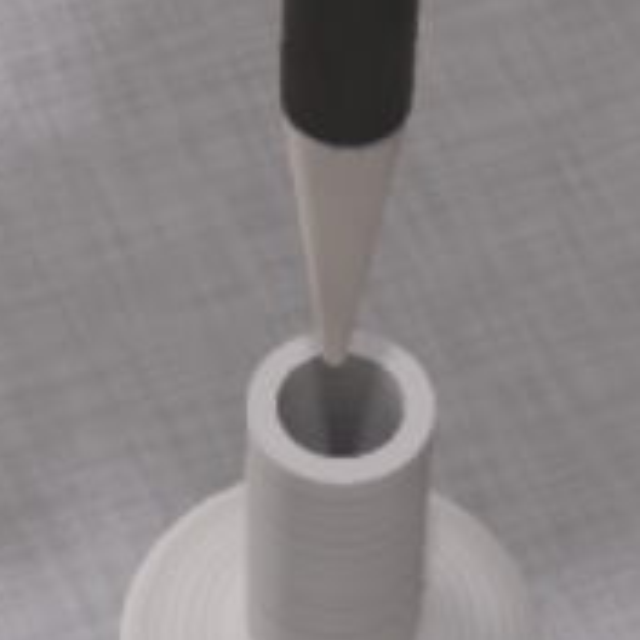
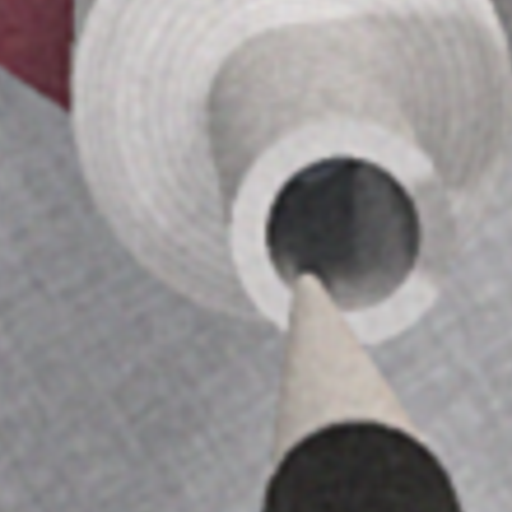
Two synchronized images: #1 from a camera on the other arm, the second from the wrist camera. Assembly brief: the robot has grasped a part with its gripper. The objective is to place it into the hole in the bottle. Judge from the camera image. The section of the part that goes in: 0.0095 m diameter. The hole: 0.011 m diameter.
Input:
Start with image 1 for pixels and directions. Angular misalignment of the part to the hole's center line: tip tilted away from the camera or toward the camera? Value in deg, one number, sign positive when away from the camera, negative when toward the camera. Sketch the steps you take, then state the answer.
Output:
Tip at (334, 355)
30 mm back along its center line: (345, 125)
If it were straight, that would be at (344, 118)
The difference has a component of 7.0 px toward the camera
At about 10.38 px/mm, that's 7.0 / 10.38 = 0.7 mm
Its rear end leans asin(0.7 / 30) = 1° that way, so its tip points away from the camera
Final answer: 1
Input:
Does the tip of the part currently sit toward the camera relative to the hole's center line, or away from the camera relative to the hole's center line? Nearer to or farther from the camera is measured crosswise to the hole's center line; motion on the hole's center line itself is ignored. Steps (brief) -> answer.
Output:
Image 1: tip at (334, 355), hole at (340, 405)
Image 2: tip at (307, 289), hole at (343, 234)
Let g be the gap along the axis, d the offset away from image 1's camera, and s the offset to the right in image 1
s ≈ -0.6 mm
In image 1 it looks 4.0 mm out along the axis: 0.58 g + 0.82 d = 4.0
In image 2 it looks -3.5 mm across the axis (right is positive): 0.98 d - 0.21 s = -3.5
Solving: g = 12.1 mm, d = -3.7 mm
Final answer: Toward
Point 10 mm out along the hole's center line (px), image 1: (343, 334)
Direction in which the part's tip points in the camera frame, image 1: [0.00, 0.54, 0.84]
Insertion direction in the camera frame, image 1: [0.01, 0.56, 0.83]
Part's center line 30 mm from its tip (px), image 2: (353, 488)
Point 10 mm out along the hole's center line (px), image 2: (360, 280)
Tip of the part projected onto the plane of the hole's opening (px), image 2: (290, 232)
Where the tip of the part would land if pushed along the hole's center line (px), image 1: (331, 440)
